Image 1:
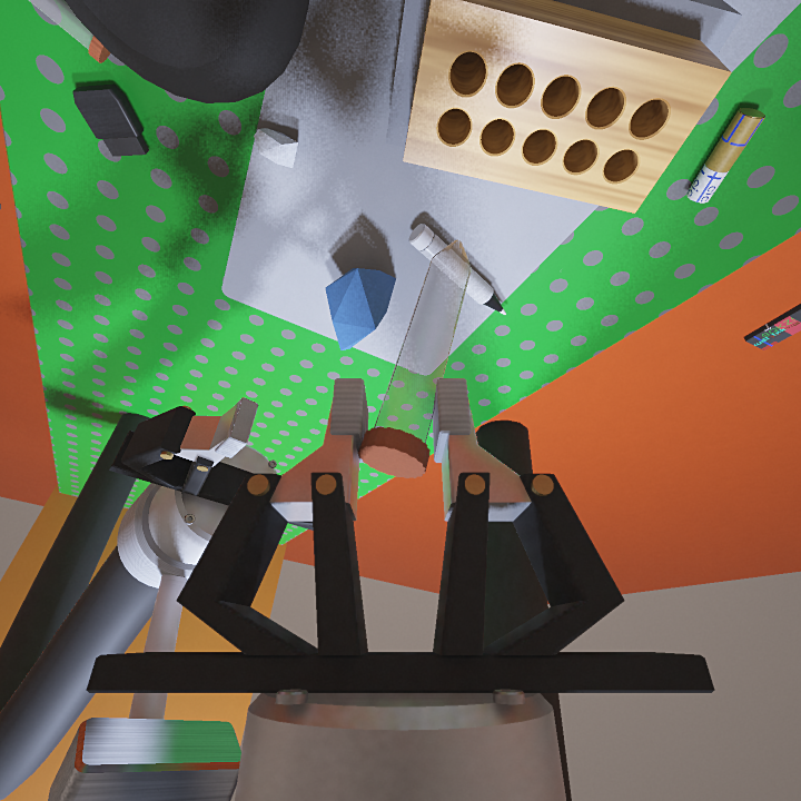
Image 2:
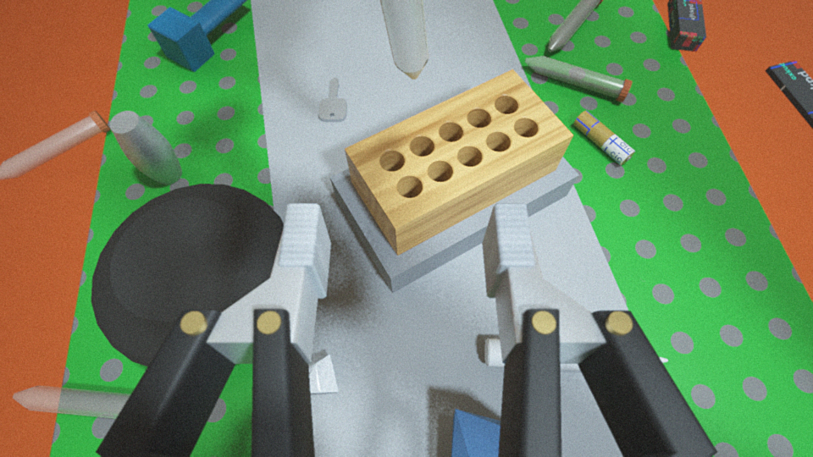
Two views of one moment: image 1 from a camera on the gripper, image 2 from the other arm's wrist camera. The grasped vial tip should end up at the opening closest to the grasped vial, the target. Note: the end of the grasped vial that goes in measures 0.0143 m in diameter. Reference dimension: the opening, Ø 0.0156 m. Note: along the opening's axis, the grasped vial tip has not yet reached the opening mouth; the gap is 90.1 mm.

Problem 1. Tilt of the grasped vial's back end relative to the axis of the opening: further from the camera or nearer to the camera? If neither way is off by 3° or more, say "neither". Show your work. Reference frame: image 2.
Tip at (414, 76)
30 mm back along its center line: (406, 27)
If it were straight, that would be at (414, 16)
The difference has a component of 9.5 px nearer to the camera
At about 1.94 px/mm, that's 9.5 / 1.94 = 4.9 mm
Its back end leans asin(4.9 / 30) = 9° that way, so its tip points further from the camera
=> nearer

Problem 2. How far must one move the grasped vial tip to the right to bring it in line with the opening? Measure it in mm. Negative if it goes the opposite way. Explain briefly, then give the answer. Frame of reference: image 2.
Tip at (414, 76), opening at (409, 185)
Gap along the axis ≈ 90.1 mm
Pushed straight in, it lands at (413, 185)
Its miss has a component of 3.8 px to the right
Scale that way ≈ 1.67 px/mm
Offset = 3.8 / 1.67 = 2.3 mm
=> -2.3
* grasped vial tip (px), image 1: (457, 244)
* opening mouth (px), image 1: (454, 127)
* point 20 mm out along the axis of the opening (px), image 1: (454, 147)
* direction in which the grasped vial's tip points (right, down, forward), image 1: [0.26, -0.82, 0.50]
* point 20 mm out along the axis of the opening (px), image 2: (409, 167)
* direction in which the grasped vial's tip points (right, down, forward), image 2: [0.11, 0.28, 0.95]
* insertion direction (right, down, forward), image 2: [0.01, 0.44, 0.90]
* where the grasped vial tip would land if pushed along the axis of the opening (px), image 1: (458, 130)

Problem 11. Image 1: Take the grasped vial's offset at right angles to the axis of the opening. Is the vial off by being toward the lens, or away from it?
Away from the lens, 1.4 mm.
